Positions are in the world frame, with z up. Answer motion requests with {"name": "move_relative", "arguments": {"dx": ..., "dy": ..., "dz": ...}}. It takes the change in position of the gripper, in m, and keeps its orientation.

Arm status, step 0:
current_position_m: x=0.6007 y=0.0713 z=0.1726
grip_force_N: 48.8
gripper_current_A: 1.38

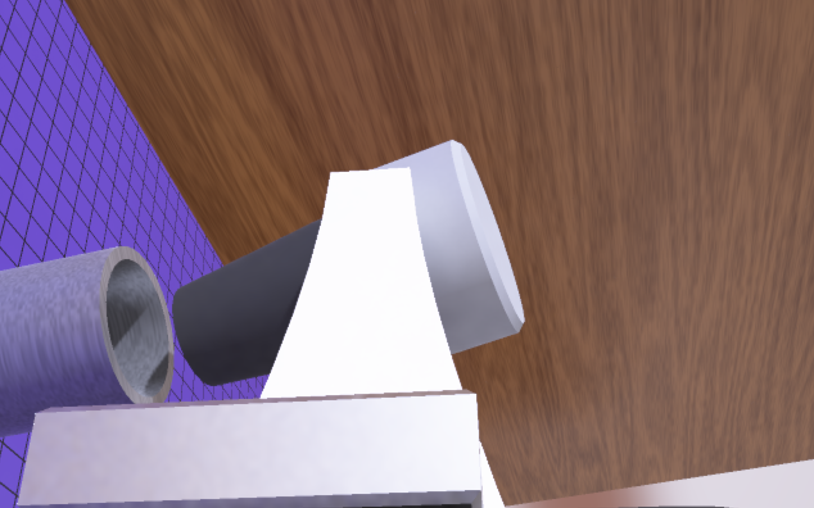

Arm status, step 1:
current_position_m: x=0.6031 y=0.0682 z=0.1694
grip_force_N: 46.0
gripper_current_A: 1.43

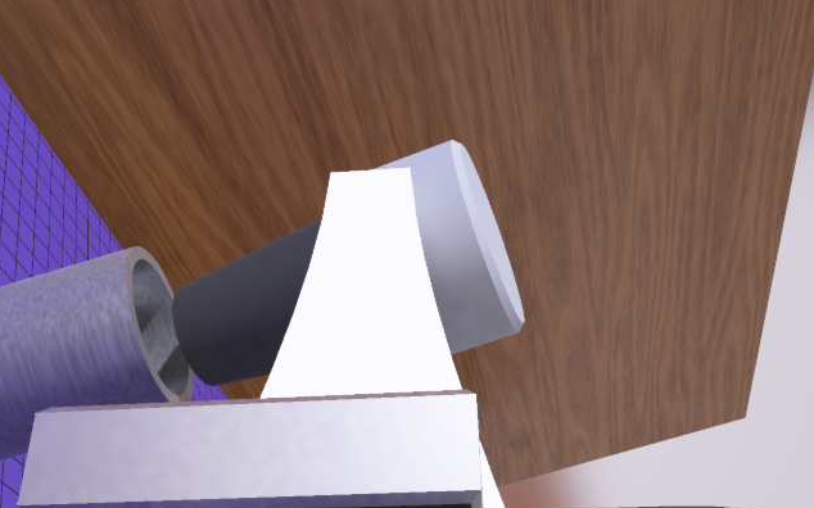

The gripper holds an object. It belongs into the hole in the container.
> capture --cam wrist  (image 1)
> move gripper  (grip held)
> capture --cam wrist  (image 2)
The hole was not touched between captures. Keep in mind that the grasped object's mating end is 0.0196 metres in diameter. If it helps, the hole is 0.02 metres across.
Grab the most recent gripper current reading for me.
1.43 A
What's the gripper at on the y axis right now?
0.0682
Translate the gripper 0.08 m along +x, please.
{"name": "move_relative", "arguments": {"dx": 0.0800, "dy": 0.0000, "dz": 0.0000}}
